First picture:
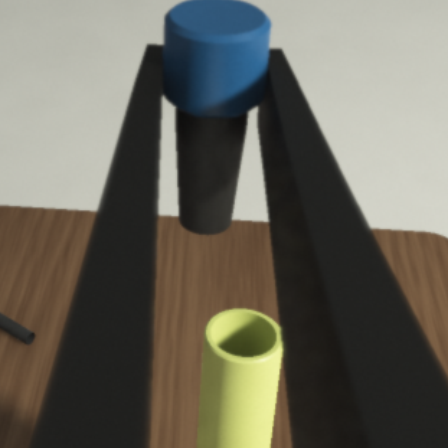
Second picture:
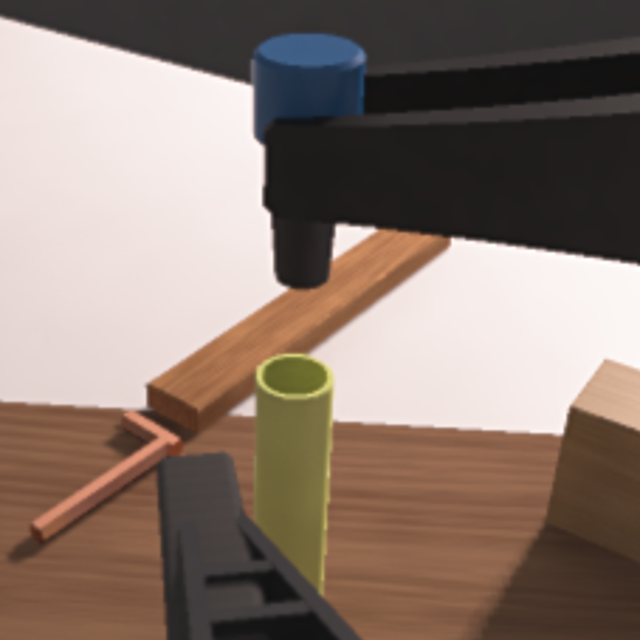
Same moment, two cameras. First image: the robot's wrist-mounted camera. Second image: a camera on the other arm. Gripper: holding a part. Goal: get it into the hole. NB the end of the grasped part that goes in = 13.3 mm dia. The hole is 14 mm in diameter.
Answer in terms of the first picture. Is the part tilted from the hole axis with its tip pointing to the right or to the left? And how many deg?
0 degrees
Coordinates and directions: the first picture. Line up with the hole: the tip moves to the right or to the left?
Right
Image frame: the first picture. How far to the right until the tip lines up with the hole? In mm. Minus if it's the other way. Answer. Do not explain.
+9.7
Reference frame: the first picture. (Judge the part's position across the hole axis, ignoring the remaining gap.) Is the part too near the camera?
Yes
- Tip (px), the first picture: (205, 219)
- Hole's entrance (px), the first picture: (243, 333)
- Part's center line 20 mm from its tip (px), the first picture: (210, 131)
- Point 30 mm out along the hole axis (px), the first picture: (254, 218)
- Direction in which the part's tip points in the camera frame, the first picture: [-0.02, 0.86, 0.51]
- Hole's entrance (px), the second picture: (294, 375)
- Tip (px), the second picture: (301, 275)
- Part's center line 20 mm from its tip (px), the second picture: (305, 177)
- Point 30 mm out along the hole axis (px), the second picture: (298, 250)
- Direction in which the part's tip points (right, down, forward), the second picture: [0.01, 0.84, 0.54]
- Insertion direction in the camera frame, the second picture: [0.01, 0.84, 0.54]
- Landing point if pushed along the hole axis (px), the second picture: (297, 403)
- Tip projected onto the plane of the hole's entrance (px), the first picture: (197, 334)
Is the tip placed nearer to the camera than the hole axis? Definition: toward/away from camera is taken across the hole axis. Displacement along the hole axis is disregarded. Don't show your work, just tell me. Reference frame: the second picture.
Yes
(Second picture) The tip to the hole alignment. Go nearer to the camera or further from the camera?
Further
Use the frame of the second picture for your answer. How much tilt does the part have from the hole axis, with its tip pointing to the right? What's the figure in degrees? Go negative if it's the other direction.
0
